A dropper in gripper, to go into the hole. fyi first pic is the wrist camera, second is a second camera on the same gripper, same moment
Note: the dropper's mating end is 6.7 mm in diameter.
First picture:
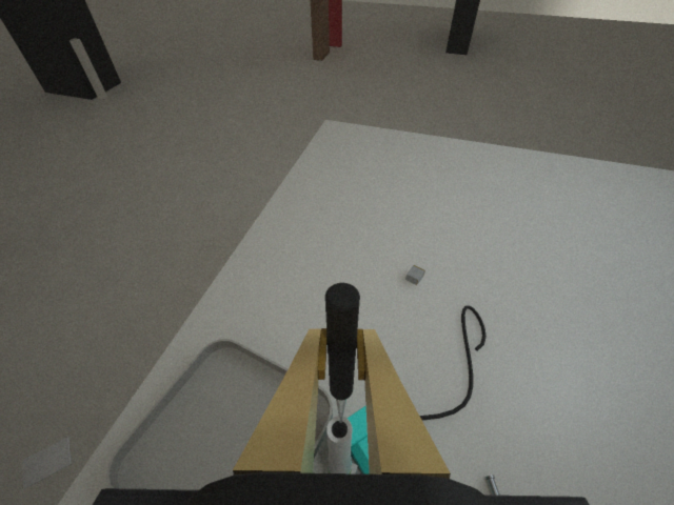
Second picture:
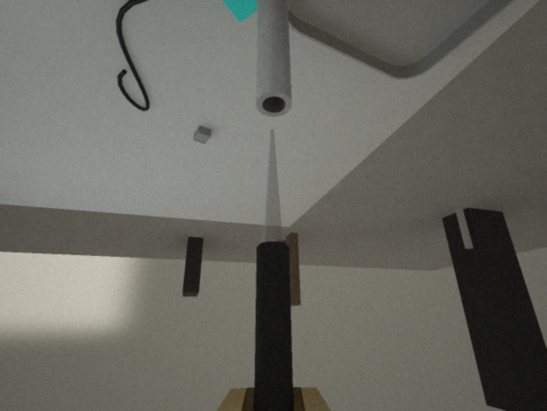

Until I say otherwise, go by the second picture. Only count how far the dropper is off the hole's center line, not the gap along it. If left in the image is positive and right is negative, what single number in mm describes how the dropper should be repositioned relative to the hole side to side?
-1 mm
